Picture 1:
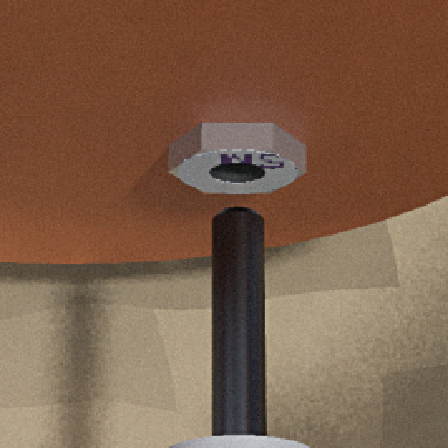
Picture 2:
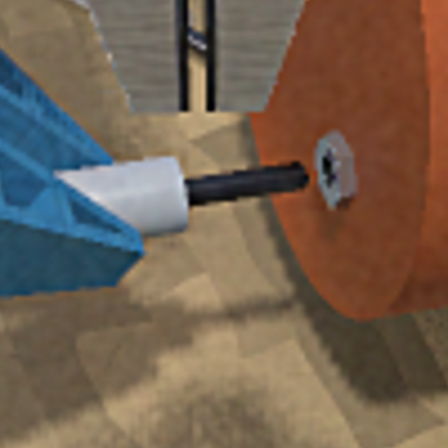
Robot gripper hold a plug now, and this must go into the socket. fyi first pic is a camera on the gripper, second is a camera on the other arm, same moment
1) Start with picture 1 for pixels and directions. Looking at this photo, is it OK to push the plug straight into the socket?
Yes. It's lined up and straight, so slide it straight in.
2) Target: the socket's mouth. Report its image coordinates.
(237, 172)
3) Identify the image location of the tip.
(238, 213)
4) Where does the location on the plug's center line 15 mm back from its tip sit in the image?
(239, 410)
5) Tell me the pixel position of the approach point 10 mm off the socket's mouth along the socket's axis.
(237, 298)
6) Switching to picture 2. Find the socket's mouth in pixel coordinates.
(328, 171)
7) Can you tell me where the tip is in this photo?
(305, 175)
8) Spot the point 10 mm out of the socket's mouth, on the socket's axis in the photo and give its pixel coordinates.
(258, 182)
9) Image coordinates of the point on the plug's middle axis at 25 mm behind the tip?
(126, 202)
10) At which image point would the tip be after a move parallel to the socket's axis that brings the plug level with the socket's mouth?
(328, 171)
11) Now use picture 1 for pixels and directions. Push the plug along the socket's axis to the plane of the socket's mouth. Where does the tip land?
(238, 172)
